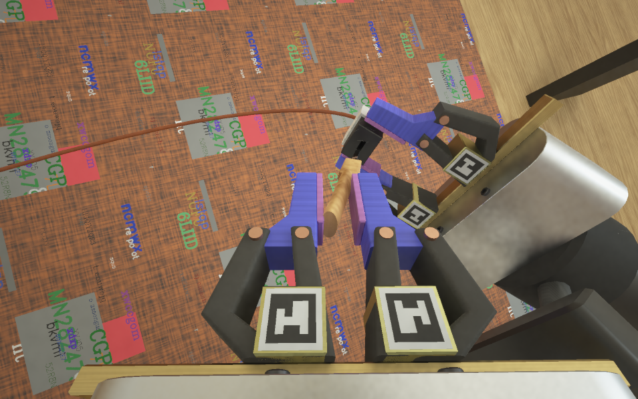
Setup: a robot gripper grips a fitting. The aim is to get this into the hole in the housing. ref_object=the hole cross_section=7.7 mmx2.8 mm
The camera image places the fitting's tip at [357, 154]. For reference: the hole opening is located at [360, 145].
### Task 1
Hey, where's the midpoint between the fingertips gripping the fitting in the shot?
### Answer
[335, 186]
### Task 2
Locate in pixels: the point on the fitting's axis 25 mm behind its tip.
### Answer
[347, 177]
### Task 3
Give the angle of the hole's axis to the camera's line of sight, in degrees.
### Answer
23
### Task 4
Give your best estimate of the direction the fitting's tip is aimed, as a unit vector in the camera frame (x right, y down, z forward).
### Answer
[0.29, -0.57, 0.77]
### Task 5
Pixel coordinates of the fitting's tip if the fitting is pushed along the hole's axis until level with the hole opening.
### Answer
[359, 147]
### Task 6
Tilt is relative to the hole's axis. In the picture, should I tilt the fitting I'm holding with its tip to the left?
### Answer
Yes
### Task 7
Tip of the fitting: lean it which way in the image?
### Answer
Left
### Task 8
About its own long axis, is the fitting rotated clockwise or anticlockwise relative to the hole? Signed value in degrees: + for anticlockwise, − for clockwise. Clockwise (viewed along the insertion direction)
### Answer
24
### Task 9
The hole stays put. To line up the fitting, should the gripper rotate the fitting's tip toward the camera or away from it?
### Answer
Rotate the tip 2° away from the camera.
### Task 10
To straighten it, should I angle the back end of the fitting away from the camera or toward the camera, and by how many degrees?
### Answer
Toward the camera, 2 degrees
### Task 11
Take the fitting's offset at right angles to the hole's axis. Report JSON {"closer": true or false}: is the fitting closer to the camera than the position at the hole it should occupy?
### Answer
{"closer": false}
